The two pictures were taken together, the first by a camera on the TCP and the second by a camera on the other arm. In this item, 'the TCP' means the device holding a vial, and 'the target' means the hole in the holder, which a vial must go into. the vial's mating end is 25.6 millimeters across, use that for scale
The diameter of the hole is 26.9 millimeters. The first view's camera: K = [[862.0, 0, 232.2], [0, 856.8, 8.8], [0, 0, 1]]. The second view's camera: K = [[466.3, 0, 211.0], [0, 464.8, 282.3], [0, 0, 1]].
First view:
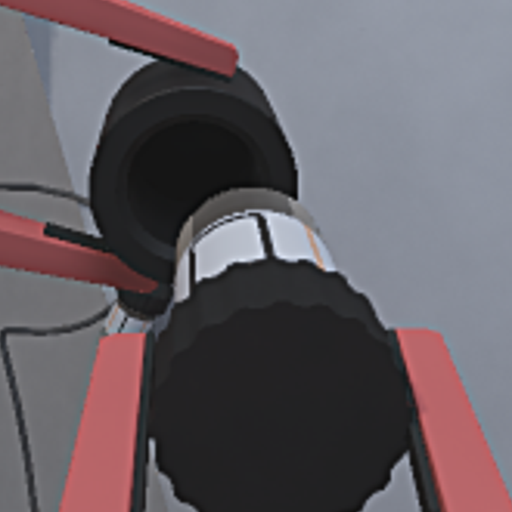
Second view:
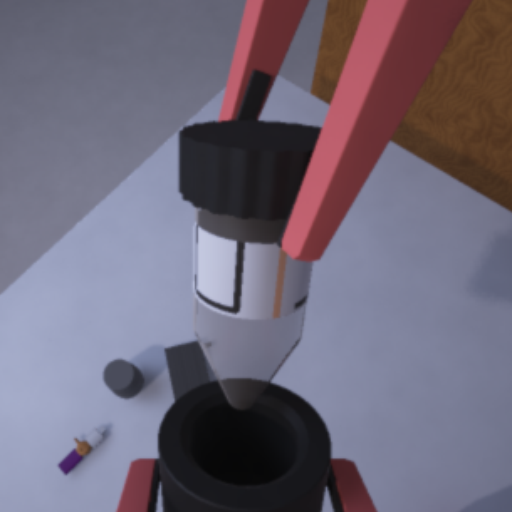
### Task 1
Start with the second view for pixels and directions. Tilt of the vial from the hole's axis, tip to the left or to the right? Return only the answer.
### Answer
left

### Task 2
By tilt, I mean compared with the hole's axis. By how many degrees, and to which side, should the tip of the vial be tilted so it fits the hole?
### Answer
2° to the right

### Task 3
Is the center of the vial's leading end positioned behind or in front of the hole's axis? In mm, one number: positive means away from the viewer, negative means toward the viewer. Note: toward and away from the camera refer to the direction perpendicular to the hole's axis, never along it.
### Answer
9

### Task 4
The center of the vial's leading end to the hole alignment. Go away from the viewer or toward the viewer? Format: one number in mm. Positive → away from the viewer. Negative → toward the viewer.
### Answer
-9
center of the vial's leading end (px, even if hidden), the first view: (239, 205)
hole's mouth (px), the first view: (194, 189)
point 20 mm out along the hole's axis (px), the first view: (196, 228)
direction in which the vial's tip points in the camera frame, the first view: [-0.07, -0.17, 0.98]
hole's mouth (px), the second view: (243, 433)
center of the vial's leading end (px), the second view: (241, 400)
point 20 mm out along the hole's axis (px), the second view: (246, 367)
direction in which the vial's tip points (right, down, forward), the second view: [-0.03, 0.88, 0.47]
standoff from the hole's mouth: 2 mm
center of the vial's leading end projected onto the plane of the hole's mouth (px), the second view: (241, 405)
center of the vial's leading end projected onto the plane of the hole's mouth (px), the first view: (239, 202)

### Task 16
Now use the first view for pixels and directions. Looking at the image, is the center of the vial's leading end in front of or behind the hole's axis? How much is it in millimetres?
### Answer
4 mm behind

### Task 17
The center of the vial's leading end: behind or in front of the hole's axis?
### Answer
behind
